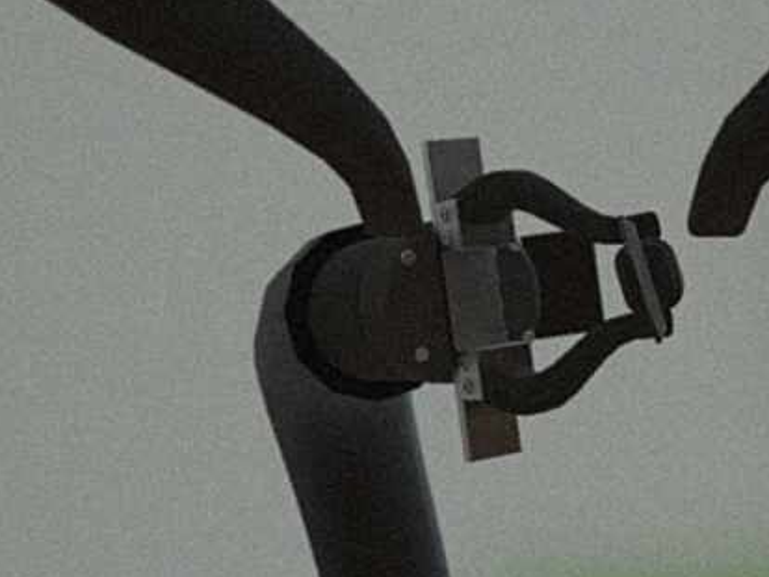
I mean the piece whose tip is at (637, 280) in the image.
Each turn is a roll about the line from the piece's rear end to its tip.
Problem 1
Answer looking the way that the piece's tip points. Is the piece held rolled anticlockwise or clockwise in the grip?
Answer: Clockwise
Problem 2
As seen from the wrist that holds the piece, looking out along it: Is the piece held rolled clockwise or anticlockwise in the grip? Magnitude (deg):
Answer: 10 deg clockwise
